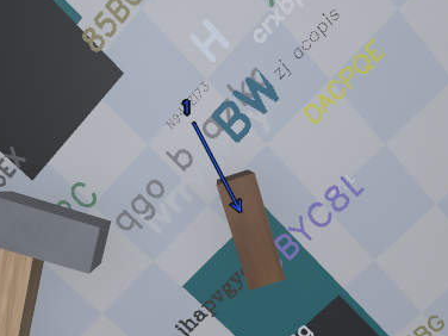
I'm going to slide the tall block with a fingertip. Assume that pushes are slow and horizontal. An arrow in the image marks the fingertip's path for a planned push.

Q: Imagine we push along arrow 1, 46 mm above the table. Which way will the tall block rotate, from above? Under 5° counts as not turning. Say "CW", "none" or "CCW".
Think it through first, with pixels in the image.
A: The push goes from [193, 123] to [239, 210].
In the image, it goes mostly down.
The center of mass is at [248, 225].
The push's line passes through the center of mass.
Pushing down, through the center of mass, slides it with almost no turn.
Answer: none
